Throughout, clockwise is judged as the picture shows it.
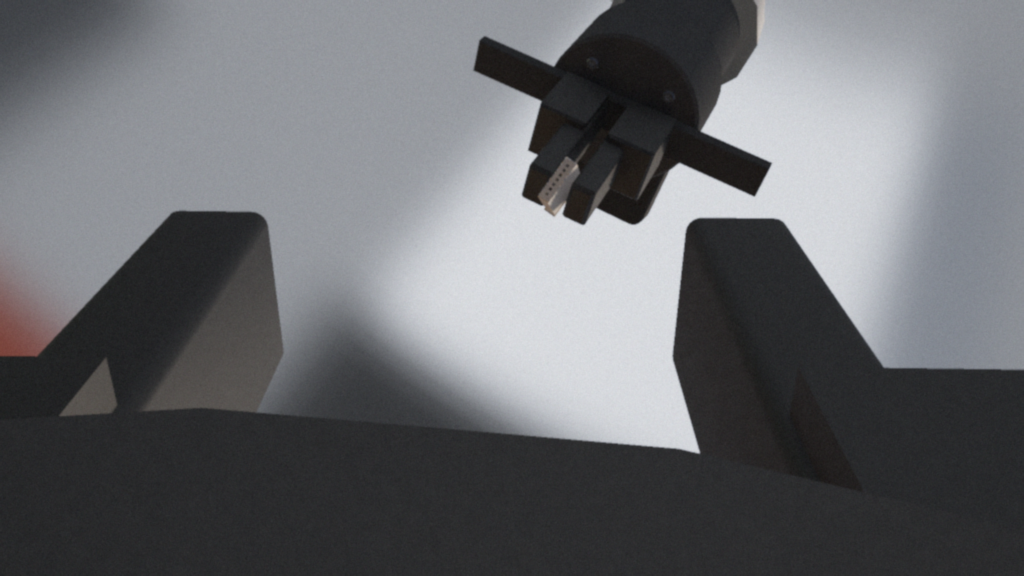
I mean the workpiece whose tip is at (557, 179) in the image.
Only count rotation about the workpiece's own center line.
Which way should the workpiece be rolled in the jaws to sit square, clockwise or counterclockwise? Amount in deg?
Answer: Counterclockwise, 10°
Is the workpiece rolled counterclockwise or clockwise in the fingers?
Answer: Clockwise
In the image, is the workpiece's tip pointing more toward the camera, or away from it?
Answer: Toward
